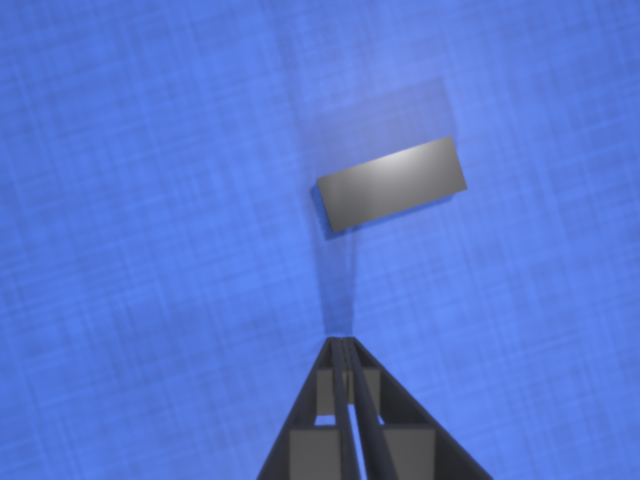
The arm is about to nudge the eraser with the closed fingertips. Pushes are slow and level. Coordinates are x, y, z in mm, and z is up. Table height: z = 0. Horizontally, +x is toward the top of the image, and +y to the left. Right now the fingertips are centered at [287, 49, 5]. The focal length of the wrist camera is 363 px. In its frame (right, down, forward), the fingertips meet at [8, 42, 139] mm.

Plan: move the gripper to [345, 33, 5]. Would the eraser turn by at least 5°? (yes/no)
yes
